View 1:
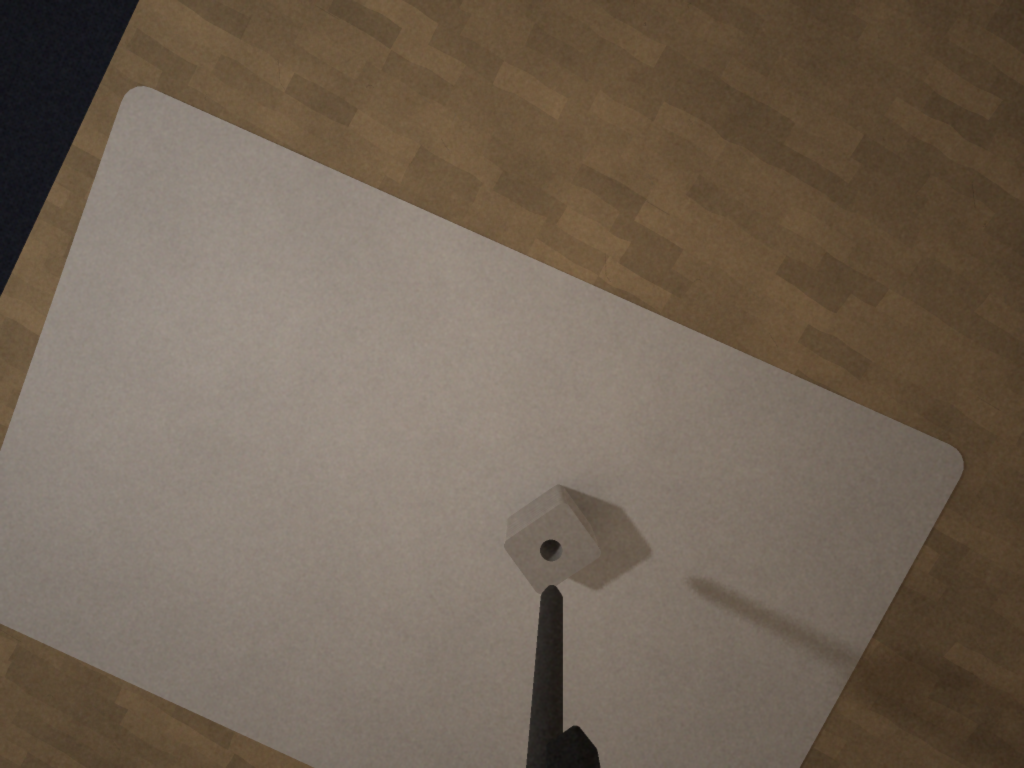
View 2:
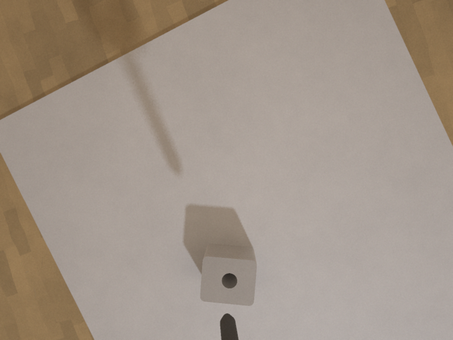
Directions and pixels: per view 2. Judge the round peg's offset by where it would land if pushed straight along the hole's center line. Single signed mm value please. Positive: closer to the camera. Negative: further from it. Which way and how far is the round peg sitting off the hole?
-3.0
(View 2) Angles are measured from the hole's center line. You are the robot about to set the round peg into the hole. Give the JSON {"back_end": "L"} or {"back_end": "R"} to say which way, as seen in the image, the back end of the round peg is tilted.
{"back_end": "R"}
